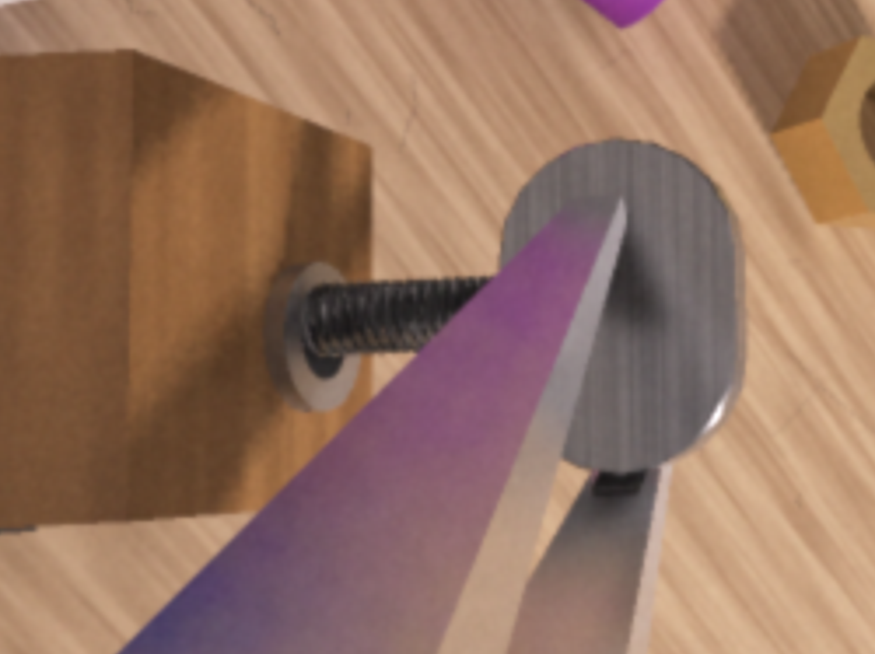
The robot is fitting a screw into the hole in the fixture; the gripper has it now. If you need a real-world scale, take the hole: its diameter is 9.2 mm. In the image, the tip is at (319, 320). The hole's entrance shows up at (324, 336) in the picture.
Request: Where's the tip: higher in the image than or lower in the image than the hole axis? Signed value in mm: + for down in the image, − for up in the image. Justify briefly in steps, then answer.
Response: Tip at (319, 320), hole at (324, 336)
Gap along the axis ≈ 0.1 mm
Pushed straight in, it lands at (317, 320)
Its miss has a component of 17.0 px up in the image
Scale that way ≈ 9.5 px/mm
Offset = 17.0 / 9.5 = 1.8 mm
Answer: -1.8

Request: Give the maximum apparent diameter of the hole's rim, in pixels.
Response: 87

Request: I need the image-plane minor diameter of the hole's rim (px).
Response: 45

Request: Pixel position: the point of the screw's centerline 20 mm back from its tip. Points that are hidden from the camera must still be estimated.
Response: (510, 311)

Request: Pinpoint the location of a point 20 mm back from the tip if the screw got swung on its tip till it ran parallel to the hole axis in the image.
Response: (510, 311)

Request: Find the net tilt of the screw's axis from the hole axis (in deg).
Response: 0
